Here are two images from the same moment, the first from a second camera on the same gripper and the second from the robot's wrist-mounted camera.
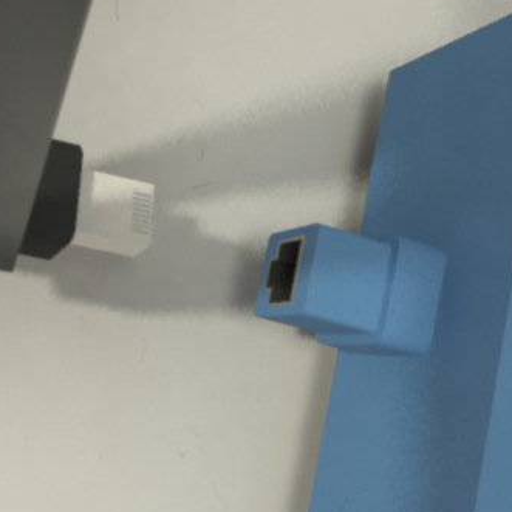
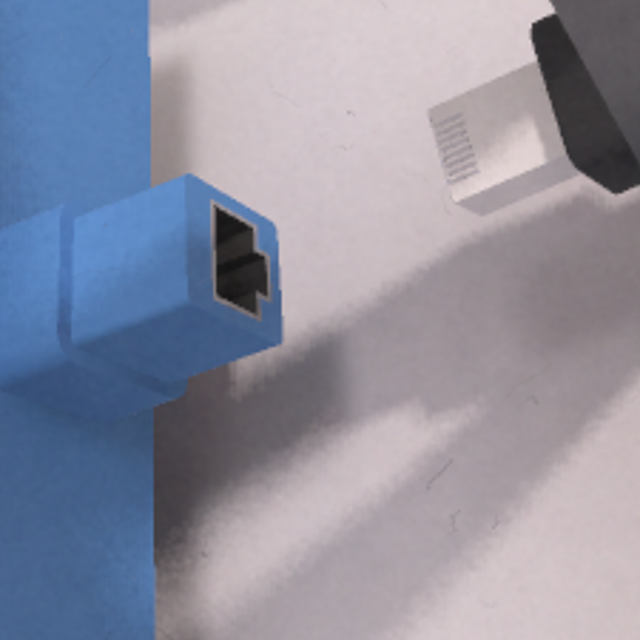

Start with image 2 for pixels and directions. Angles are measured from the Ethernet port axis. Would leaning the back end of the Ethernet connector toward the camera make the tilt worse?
No
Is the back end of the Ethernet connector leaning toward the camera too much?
No
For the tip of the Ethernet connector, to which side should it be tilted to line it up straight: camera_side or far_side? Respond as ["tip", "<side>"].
["tip", "far_side"]
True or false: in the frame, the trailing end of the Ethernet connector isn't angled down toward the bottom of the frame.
True
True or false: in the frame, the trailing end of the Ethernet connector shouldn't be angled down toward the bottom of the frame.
False
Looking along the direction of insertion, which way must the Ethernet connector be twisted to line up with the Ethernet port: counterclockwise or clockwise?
clockwise
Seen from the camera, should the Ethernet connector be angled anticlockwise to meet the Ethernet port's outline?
No
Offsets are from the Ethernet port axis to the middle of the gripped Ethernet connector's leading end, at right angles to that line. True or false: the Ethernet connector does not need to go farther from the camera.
False
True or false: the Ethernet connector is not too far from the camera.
True
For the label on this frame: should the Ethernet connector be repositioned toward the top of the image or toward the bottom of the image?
Bottom
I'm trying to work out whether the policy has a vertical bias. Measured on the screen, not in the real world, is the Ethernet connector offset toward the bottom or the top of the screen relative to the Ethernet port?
Top
